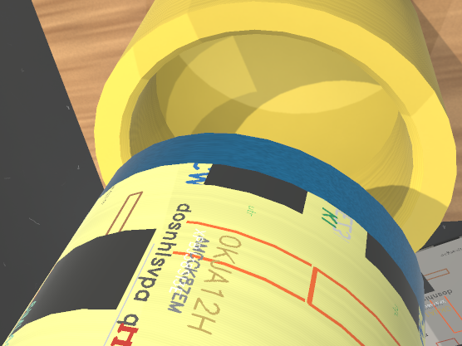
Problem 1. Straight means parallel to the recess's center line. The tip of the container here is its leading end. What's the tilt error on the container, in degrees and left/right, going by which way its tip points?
6° right
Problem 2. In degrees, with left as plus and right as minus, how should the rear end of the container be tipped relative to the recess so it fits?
-6°
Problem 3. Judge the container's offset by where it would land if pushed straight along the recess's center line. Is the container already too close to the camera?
No
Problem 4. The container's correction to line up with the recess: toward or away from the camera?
Toward
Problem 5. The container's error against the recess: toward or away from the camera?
Away
